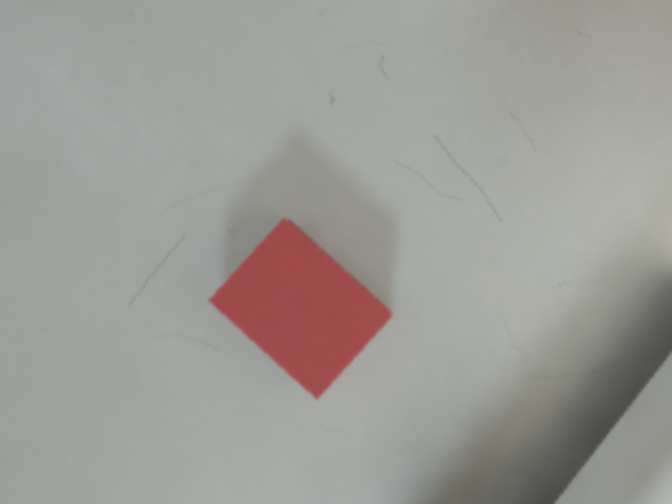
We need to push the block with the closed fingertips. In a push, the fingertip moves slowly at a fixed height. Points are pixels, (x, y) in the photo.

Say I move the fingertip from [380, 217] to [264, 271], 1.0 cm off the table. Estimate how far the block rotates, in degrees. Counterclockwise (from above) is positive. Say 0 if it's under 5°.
42
